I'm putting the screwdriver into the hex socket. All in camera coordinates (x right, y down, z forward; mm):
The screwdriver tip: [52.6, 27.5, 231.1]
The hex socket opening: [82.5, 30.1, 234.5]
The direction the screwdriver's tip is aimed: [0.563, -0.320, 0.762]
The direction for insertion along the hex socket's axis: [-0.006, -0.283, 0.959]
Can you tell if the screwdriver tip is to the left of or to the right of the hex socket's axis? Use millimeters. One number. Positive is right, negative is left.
-29.9

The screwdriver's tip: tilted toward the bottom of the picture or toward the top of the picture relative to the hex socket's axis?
Up

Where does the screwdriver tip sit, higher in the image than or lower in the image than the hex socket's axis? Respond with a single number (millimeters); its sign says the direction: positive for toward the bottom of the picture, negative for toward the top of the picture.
-3.5

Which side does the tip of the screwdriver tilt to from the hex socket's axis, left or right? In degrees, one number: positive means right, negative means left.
35
